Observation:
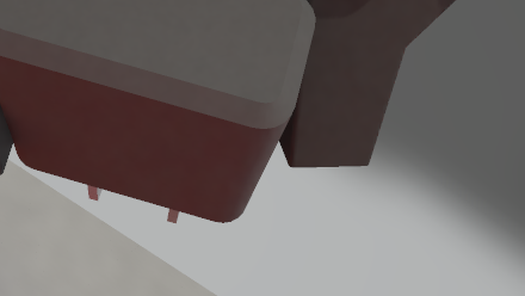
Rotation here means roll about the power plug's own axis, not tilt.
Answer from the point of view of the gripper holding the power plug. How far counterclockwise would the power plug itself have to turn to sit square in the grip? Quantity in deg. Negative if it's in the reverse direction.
18

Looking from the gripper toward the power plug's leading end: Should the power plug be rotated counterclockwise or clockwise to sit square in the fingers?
counterclockwise

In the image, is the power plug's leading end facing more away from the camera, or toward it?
away
